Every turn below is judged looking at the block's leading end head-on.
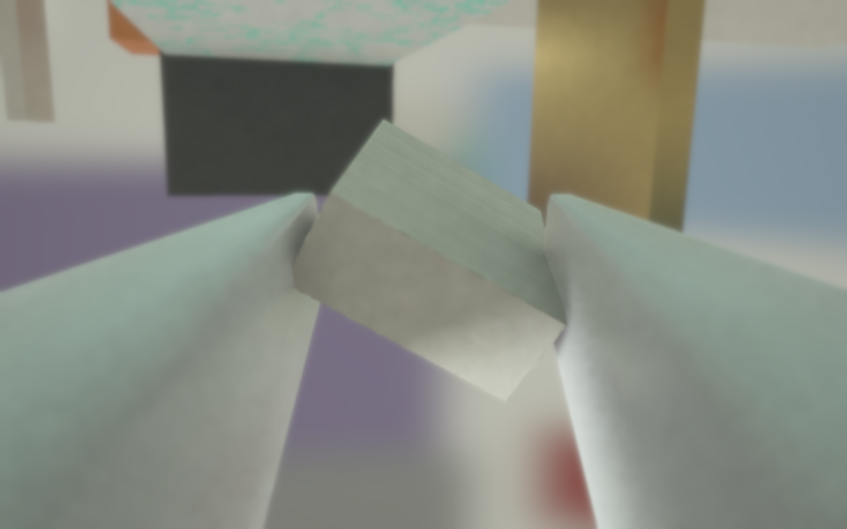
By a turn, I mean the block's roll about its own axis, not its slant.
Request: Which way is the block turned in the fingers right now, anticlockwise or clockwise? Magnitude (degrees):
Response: 29.6 degrees anticlockwise
